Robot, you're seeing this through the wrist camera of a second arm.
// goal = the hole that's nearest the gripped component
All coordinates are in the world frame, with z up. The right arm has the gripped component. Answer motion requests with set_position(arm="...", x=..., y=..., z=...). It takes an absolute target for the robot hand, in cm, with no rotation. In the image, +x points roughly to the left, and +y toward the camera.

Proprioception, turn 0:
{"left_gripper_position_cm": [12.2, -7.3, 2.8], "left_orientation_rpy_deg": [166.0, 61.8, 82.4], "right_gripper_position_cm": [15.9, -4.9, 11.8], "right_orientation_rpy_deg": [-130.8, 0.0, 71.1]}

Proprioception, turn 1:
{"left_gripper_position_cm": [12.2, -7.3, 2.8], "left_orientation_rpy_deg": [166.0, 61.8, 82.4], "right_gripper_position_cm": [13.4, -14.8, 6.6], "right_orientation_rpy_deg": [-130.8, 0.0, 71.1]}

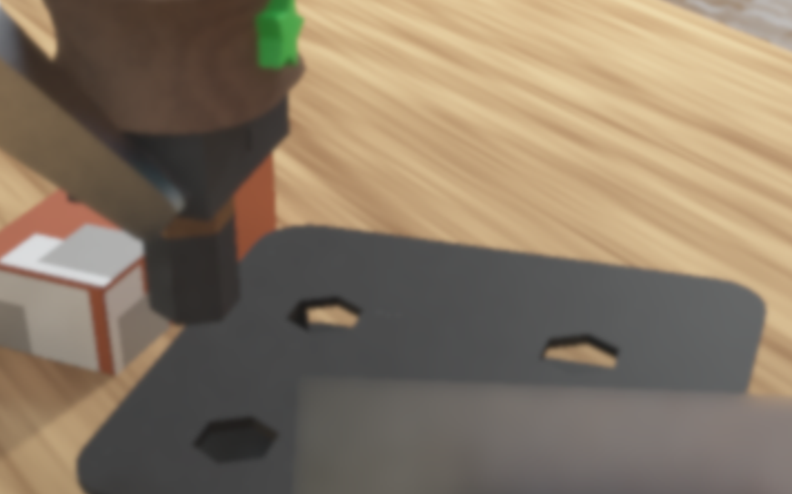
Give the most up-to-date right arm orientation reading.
[-130.8, 0.0, 71.1]
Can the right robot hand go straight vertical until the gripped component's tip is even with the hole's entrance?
set_position(arm="right", x=13.4, y=-14.8, z=4.4)
